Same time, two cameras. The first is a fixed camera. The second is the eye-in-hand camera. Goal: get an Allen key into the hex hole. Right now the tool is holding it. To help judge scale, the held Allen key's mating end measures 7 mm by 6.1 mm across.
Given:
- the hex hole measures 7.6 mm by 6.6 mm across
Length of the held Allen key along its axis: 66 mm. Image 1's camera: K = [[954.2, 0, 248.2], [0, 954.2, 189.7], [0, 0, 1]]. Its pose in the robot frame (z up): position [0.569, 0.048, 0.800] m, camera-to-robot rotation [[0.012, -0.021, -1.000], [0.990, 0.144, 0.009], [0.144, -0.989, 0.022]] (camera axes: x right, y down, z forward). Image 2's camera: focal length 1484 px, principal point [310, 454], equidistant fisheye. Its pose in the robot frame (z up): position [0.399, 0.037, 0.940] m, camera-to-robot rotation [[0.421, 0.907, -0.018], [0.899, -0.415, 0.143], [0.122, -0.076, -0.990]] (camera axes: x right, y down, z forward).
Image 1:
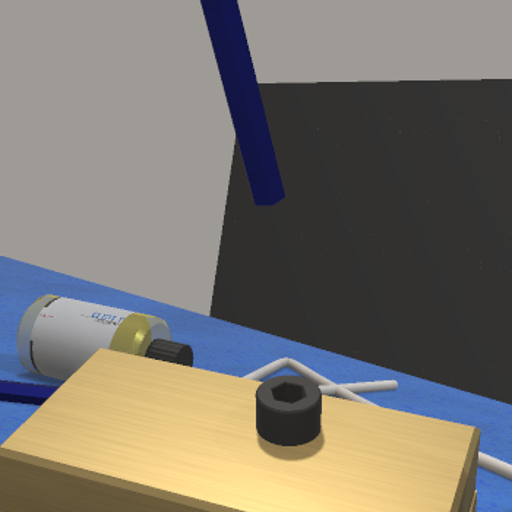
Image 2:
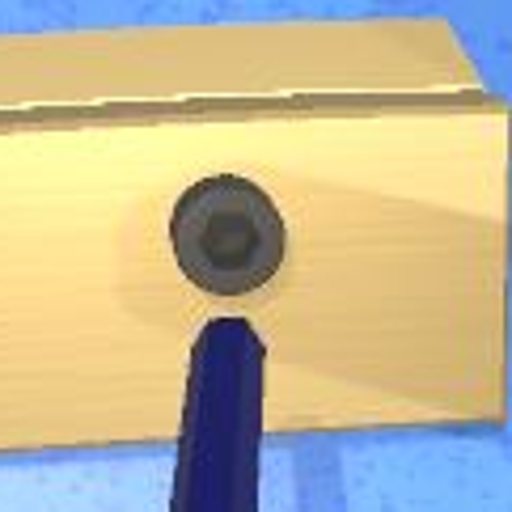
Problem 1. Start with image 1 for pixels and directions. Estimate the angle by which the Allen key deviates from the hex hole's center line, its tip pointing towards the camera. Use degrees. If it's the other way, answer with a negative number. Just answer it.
-9
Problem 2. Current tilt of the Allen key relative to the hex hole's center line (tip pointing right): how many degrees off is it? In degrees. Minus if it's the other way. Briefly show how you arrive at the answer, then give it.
Tip at [269, 198]
30 mm back along its center line: [233, 58]
If it were straight, that would be at [268, 46]
The difference has a component of 34.4 px left
At about 5.56 px/mm, that's 34.4 / 5.56 = 6.2 mm
Its back end leans asin(6.2 / 30) = 12° that way, so its tip points right
Answer: 12
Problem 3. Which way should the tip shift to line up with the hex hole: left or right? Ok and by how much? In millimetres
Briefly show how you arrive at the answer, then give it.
Tip at [269, 198], hex hole at [288, 392]
Gap along the axis ≈ 43.3 mm
Pushed straight in, it lands at [270, 388]
Its miss has a component of 18.2 px left
Scale that way ≈ 4.77 px/mm
Offset = 18.2 / 4.77 = 3.8 mm
Answer: Right, 3.8 mm
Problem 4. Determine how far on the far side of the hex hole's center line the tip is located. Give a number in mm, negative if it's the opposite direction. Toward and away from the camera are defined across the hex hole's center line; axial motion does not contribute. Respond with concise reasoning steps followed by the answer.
Image 1: tip at [269, 198], hex hole at [288, 392]
Image 2: tip at [228, 344], hex hole at [230, 242]
Let g be the gap along the axis, d the offset away from image 1's camera, and s the offset to the right in image 1
s ≈ -3.8 mm
In image 1 it looks 36.6 mm out along the axis: 0.83 g + 0.56 d + 0.01 s = 36.6
In image 2 it looks 8.8 mm out along the axis: 0.23 g - 0.97 d + 0.01 s = 8.8
Solving: g = 43.4 mm, d = 1.2 mm
Answer: 1.2
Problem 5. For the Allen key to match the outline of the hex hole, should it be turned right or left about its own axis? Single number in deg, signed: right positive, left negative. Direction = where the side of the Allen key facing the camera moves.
0
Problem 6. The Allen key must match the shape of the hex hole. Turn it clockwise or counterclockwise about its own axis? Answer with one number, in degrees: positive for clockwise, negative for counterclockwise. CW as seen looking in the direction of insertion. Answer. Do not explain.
0
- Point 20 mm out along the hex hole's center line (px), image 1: [288, 308]
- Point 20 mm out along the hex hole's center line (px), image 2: [246, 281]
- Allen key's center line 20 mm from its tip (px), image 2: [217, 463]
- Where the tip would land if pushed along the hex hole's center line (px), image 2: [196, 244]
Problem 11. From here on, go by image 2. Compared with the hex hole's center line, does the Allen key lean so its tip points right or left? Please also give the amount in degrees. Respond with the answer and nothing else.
Right, 8 deg
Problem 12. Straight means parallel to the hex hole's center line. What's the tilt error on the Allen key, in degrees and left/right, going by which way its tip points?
8° right
